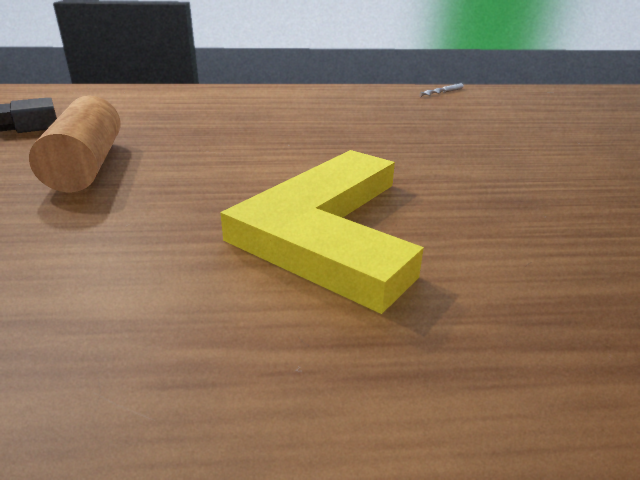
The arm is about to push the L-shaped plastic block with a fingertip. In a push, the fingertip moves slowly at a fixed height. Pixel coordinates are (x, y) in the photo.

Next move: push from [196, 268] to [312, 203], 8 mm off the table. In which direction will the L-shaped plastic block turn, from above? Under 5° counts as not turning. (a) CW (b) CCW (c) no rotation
a
